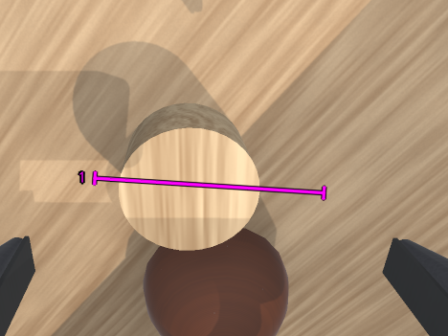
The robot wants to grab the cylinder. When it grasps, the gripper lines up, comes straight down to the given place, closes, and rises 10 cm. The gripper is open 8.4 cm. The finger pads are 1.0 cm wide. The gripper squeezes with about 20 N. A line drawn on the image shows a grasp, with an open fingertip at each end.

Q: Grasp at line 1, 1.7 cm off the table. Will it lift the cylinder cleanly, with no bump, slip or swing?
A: Yes
